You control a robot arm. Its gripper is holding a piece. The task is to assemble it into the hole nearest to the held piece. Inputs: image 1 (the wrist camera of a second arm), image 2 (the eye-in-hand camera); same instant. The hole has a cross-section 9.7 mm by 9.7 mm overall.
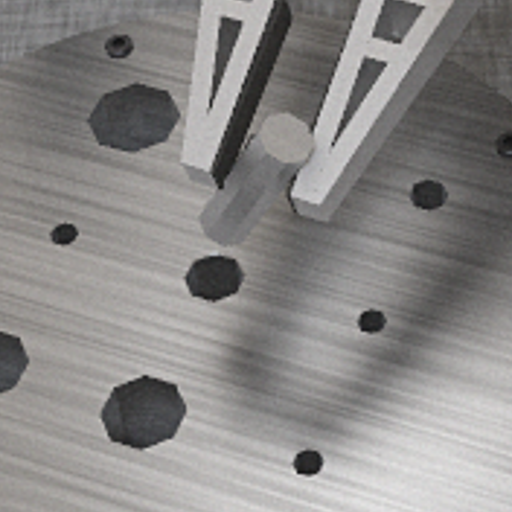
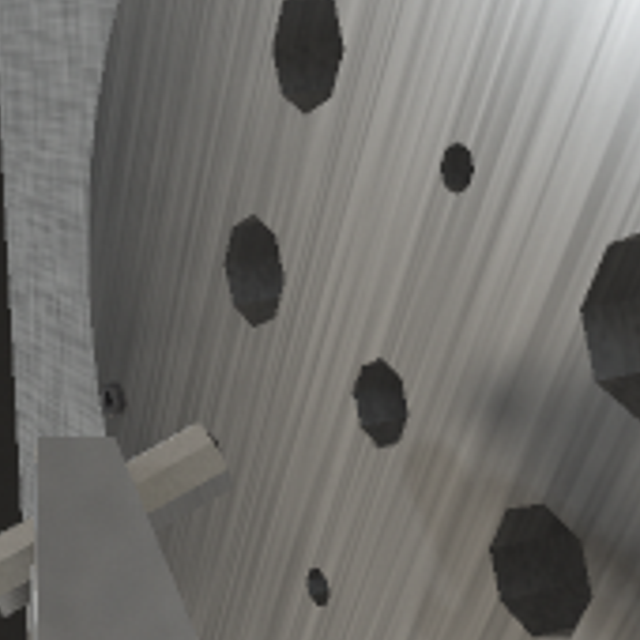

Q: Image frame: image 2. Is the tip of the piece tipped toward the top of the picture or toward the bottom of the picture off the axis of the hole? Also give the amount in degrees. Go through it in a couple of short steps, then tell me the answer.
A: Tip at (214, 455)
20 mm back along its center line: (62, 540)
If it were straight, that would be at (55, 486)
The difference has a component of 56.2 px toward the bottom of the picture
At about 8.8 px/mm, that's 56.2 / 8.8 = 6.4 mm
Its tail end leans asin(6.4 / 20) = 19° that way, so its tip points toward the top of the picture
So: 19 degrees up

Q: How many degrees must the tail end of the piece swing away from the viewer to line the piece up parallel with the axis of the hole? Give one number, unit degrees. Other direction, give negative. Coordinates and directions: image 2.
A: -19

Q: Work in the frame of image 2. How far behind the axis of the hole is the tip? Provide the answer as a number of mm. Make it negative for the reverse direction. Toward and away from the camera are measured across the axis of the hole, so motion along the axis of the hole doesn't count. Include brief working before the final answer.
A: Image 2: tip at (214, 455), hole at (378, 403)
Image 1: tip at (224, 222), hole at (214, 276)
Let g be the gap along the axis, d the offset away from image 2's camera, and s the offset downward in image 2
s ≈ 2.3 mm
In image 2 it looks 18.6 mm out along the axis: 0.82 g + 0.57 d = 18.6
In image 1 it looks 8.7 mm out along the axis: 0.61 g - 0.78 d + 0.16 s = 8.7
Solving: g = 19.5 mm, d = 4.6 mm
So: 4.6
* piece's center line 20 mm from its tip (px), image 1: (264, 168)
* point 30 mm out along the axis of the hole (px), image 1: (196, 167)
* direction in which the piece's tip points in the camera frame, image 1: [-0.38, 0.48, 0.79]
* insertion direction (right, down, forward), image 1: [0.04, 0.67, 0.74]
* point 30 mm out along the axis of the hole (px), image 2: (146, 448)
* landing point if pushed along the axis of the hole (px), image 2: (359, 426)
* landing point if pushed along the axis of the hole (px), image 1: (235, 291)

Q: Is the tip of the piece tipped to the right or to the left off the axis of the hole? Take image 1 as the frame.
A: left

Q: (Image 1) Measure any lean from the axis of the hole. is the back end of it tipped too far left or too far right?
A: right
